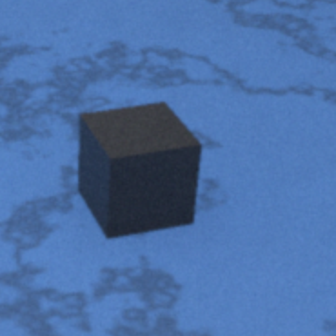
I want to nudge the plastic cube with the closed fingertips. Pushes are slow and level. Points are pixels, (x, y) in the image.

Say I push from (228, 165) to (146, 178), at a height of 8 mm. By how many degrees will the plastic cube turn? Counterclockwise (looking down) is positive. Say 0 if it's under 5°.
27
